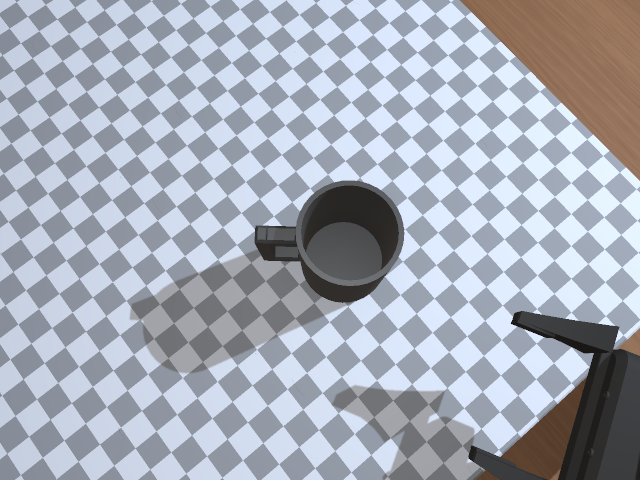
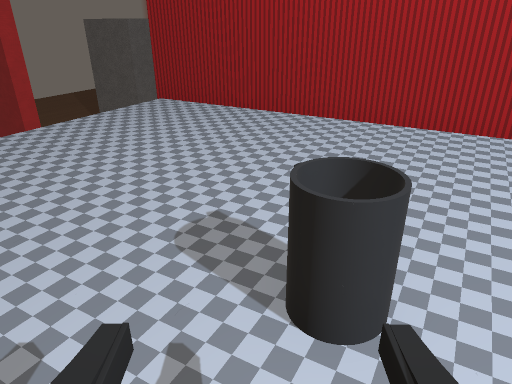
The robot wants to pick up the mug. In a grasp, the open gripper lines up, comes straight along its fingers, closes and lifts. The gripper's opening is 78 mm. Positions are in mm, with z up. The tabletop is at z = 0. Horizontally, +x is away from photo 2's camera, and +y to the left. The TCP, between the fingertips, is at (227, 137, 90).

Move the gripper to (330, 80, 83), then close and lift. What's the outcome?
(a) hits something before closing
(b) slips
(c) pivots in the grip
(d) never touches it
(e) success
e
